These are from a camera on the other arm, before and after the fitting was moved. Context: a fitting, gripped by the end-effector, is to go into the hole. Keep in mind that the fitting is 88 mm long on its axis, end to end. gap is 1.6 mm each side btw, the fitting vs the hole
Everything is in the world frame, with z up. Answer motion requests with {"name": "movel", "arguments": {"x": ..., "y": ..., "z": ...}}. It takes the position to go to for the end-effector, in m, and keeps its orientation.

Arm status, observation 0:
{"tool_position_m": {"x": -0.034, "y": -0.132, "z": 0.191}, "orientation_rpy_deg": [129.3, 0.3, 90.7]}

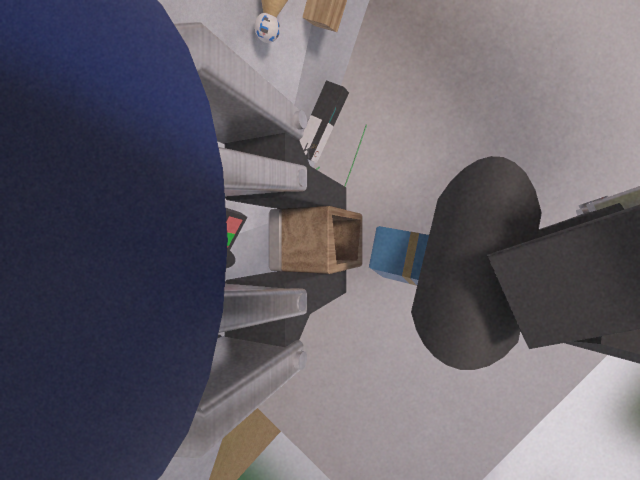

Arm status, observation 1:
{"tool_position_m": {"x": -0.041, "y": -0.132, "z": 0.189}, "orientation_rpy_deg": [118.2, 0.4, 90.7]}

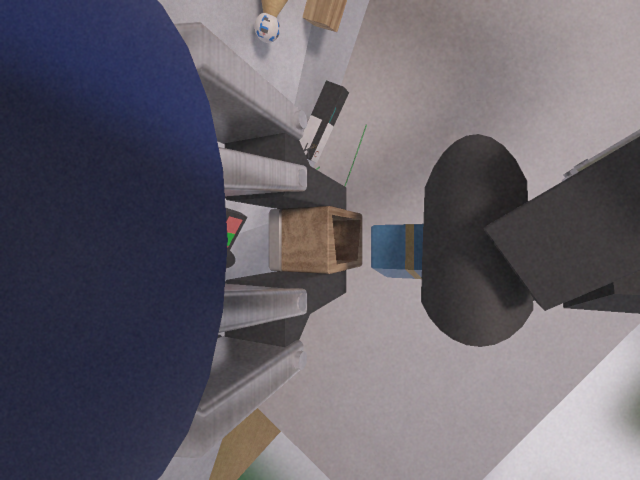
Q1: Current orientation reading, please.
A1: [118.2, 0.4, 90.7]

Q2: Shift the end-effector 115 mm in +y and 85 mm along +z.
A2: {"name": "movel", "arguments": {"x": -0.041, "y": -0.017, "z": 0.274}}

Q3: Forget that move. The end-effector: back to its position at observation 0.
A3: {"name": "movel", "arguments": {"x": -0.034, "y": -0.132, "z": 0.191}}
